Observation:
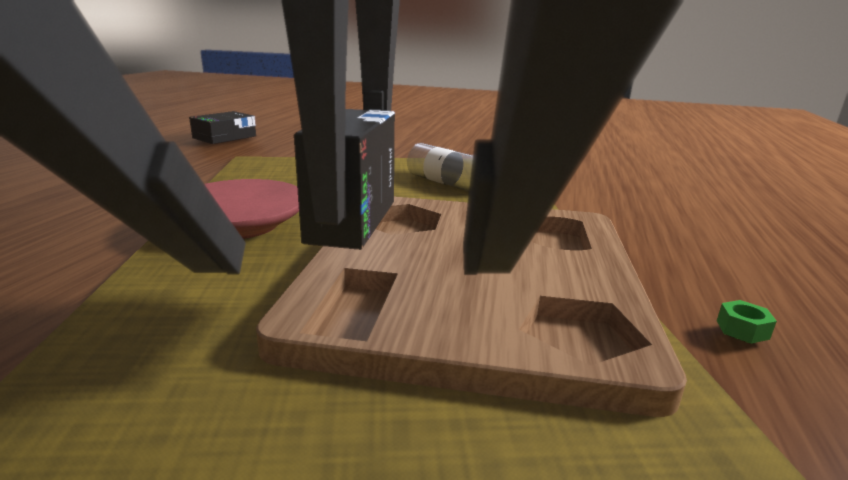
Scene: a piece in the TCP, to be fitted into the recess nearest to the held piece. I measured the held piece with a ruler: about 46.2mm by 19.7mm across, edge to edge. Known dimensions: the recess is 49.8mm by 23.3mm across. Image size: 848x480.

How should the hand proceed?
It's lined up and straight, so push it straight in.
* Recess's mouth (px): (354,300)
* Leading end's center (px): (352,221)
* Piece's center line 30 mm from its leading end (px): (350,136)
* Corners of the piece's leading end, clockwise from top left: (346,199), (392,203), (360,249), (303,244)
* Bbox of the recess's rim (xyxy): [299, 267, 398, 341]
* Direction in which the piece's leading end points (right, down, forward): [-0.03, 0.92, 0.40]
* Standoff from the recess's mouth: 31.1 mm
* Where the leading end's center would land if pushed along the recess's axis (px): (354,298)
